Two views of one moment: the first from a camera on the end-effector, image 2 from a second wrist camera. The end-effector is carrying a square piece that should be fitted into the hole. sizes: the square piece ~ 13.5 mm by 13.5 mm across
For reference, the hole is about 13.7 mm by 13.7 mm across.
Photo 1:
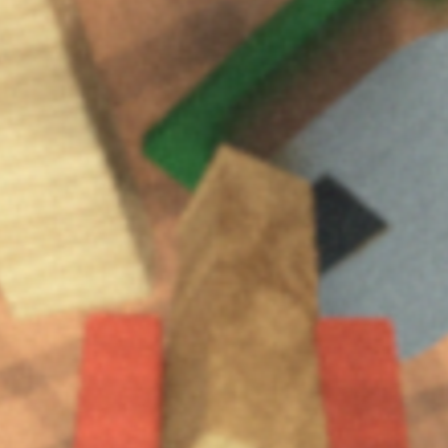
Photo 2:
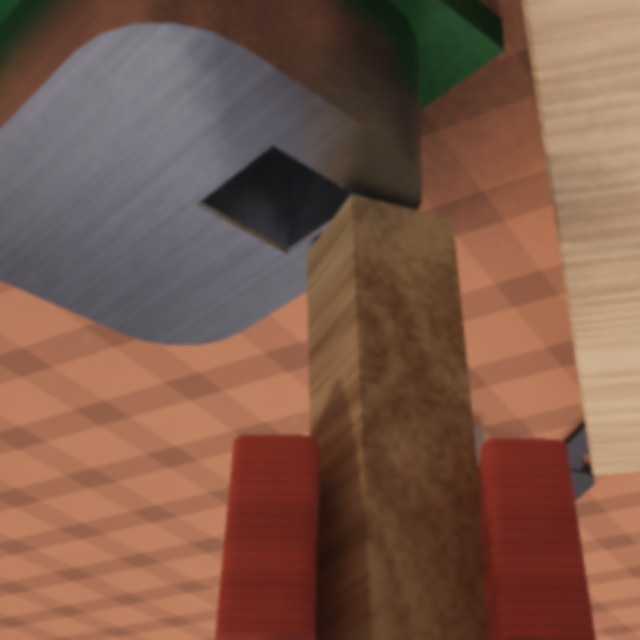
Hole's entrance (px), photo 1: [323, 229]
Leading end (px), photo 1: [244, 200]
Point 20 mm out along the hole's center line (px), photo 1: [337, 323]
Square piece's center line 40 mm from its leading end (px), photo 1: [240, 401]
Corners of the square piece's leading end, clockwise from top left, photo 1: [222, 145], [309, 182], [265, 252], [181, 218]
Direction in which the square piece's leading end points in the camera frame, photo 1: [0.06, -0.57, 0.82]
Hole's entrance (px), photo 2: [281, 203]
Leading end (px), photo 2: [378, 237]
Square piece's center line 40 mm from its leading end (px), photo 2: [396, 552]
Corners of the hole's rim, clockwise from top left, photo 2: [200, 204], [273, 148], [362, 202], [287, 251]
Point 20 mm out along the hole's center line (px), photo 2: [273, 346]
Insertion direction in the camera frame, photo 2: [0.02, -0.85, 0.53]
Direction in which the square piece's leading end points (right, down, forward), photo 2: [-0.03, -0.87, 0.49]
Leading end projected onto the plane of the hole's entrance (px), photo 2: [378, 232]
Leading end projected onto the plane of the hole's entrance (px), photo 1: [244, 197]
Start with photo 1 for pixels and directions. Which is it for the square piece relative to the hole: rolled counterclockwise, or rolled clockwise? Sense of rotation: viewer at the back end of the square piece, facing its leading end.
Counterclockwise
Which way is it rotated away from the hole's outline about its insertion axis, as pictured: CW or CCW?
CCW
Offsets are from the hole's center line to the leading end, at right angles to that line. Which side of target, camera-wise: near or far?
Near.
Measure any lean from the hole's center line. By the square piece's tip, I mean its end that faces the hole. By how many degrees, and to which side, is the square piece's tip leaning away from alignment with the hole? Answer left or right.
2 degrees, right
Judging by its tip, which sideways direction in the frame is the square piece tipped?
Right
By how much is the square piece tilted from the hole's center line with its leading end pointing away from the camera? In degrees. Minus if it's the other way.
3
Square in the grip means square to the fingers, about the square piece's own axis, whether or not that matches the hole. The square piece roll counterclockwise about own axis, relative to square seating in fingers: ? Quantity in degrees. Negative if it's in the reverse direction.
-24
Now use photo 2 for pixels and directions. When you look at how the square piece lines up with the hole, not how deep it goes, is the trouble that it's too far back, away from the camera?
Yes
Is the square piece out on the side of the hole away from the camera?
Yes
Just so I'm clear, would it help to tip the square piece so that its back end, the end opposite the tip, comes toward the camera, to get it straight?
Yes
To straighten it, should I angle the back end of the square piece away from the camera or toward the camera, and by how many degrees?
Toward the camera, 3 degrees
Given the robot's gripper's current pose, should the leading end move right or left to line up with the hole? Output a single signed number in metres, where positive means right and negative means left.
-0.0119
